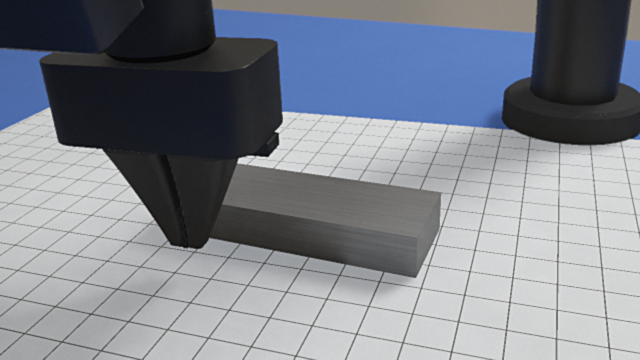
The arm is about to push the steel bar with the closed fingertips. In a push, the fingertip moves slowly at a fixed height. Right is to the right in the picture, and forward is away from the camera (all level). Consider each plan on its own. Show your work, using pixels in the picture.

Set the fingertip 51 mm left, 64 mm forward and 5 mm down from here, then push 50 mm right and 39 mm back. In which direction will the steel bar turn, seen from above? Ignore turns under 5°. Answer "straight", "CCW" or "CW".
Center of mass: (300, 211)
Path: (117, 192) to (197, 225)
Looking along the push, its line passes 37 mm right of the center of mass.
Pushing on the right turns it counterclockwise.
Answer: CCW

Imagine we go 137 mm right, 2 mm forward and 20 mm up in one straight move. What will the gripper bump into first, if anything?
Path of the gripper's tip: (189, 243) to (505, 190)
Height above the table: 15 mm to 35 mm
Nothing is in the way.
Answer: Nothing

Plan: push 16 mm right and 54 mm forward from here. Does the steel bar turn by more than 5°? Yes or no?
Center of mass: (300, 211)
Path: (189, 243) to (239, 188)
Looking along the push, its line passes 36 mm left of the center of mass.
Pushing on the left turns it clockwise.
Answer: Yes

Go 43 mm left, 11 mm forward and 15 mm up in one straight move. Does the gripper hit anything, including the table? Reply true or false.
Path of the gripper's tip: (189, 243) to (94, 204)
Height above the table: 15 mm to 30 mm
Nothing is in the way.
Answer: false

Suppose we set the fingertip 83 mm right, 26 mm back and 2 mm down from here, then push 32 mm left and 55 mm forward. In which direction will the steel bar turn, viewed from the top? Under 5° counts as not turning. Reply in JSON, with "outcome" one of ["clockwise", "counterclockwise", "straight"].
Center of mass: (300, 211)
Path: (382, 274) to (306, 212)
The line of the push goes through the center of mass.
The fingertip meets that side 53° from head-on, so it slides along it, and the force ends up right of the center of mass.
That turns it counterclockwise.
Answer: {"outcome": "counterclockwise"}

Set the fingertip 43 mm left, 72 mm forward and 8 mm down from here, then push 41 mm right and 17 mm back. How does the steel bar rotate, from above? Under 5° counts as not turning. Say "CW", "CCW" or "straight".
Center of mass: (300, 211)
Path: (137, 189) to (207, 201)
The line of the push goes through the center of mass.
That leaves almost no lever to turn it.
Answer: straight

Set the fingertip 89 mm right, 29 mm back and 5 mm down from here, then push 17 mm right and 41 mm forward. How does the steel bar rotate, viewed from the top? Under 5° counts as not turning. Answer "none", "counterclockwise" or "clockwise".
Center of mass: (300, 211)
Path: (397, 285) to (425, 232)
Looking along the push, its line passes 62 mm right of the center of mass.
Pushing on the right turns it counterclockwise.
Answer: counterclockwise

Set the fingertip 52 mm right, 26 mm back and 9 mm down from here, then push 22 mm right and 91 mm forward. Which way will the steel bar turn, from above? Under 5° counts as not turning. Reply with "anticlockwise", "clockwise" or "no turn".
Center of mass: (300, 211)
Path: (307, 292) to (350, 190)
Looking along the push, its line passes 18 mm right of the center of mass.
Pushing on the right turns it counterclockwise.
Answer: anticlockwise
